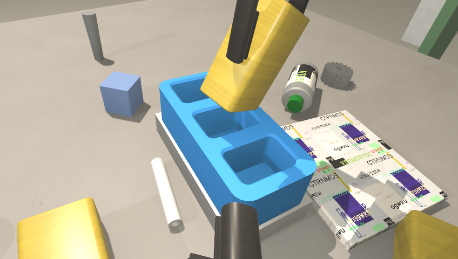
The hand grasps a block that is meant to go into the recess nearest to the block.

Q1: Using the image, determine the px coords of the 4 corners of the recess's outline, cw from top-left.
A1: (192, 113), (239, 100), (260, 121), (210, 137)
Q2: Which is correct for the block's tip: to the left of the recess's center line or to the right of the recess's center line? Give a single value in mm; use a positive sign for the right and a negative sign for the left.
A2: 1.1
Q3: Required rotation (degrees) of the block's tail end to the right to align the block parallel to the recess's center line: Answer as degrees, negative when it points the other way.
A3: -21
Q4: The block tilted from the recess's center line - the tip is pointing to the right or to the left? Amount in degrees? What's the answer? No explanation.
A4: Left, 21°
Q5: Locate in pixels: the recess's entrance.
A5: (226, 117)
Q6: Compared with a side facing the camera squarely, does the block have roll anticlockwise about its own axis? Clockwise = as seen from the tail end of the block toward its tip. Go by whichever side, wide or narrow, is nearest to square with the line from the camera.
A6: No
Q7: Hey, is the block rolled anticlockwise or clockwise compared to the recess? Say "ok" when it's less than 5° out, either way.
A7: Anticlockwise
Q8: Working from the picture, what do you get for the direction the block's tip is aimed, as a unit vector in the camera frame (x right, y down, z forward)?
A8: [-0.46, 0.80, 0.38]
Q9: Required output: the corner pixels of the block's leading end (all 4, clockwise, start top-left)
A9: (198, 89), (230, 90), (256, 109), (229, 113)
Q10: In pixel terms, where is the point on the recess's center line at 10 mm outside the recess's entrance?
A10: (227, 107)
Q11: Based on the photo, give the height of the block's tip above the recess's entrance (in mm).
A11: 18.9 mm
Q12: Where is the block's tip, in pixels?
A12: (229, 100)
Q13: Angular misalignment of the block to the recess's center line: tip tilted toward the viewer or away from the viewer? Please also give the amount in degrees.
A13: Toward, 16°
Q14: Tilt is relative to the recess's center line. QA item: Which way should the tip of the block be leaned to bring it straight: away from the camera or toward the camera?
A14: The tip should be leaned 16° away from the camera.
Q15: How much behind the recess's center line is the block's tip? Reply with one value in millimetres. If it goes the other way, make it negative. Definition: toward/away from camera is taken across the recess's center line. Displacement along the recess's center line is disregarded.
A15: -1.6
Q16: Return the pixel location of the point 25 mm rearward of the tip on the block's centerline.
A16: (244, 72)
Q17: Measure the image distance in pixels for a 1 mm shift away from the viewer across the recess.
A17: 0.7
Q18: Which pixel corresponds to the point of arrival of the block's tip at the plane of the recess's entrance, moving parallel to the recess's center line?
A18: (227, 118)
